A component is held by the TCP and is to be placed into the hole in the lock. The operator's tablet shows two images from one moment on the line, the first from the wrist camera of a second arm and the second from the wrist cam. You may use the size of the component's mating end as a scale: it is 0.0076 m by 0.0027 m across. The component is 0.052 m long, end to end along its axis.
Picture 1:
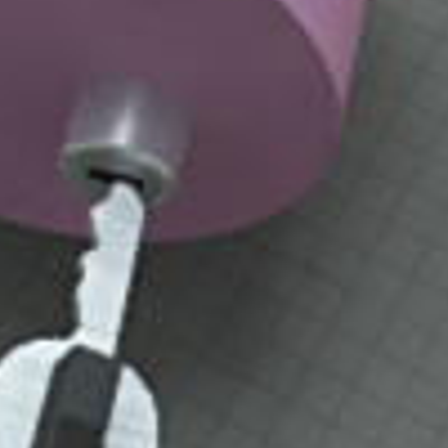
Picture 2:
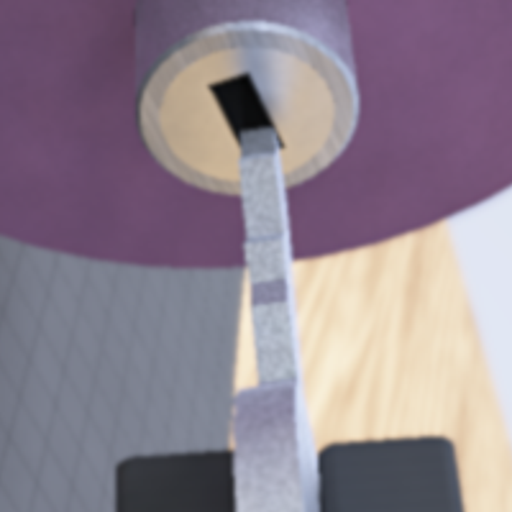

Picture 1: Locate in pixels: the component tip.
[120, 188]
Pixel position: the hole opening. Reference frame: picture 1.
[115, 178]
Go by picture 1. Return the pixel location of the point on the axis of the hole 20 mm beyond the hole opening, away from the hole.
[83, 294]
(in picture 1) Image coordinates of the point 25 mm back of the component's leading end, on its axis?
[87, 337]
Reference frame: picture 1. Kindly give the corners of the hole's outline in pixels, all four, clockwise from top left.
[88, 165], [144, 179], [141, 191], [86, 178]
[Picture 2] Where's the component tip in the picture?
[259, 140]
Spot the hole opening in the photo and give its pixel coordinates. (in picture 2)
[247, 116]
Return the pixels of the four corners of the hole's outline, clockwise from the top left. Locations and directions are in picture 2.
[207, 84], [249, 71], [285, 147], [245, 159]
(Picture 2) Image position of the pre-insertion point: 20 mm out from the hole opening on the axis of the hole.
[259, 309]
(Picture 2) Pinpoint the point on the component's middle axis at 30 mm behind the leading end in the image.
[285, 460]
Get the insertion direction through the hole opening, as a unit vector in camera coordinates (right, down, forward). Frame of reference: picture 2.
[-0.06, -0.81, 0.58]
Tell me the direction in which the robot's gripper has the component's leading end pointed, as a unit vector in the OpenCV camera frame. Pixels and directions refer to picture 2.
[-0.07, -0.83, 0.55]
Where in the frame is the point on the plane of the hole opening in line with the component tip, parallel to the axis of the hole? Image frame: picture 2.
[258, 125]
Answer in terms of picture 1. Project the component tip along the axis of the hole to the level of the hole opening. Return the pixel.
[123, 178]
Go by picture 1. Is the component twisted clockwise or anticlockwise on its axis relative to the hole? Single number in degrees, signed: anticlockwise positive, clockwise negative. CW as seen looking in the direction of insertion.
-12
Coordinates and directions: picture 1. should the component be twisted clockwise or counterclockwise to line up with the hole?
counterclockwise
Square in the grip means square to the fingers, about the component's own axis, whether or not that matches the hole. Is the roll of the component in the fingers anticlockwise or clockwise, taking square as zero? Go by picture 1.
Anticlockwise
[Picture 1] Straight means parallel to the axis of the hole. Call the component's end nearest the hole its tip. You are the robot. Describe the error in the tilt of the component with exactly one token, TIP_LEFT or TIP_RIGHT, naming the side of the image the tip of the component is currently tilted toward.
TIP_LEFT
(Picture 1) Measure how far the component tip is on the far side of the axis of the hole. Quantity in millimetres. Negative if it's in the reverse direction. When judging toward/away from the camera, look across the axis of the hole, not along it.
-0.5
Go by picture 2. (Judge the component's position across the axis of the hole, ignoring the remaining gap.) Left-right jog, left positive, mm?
0.8 mm
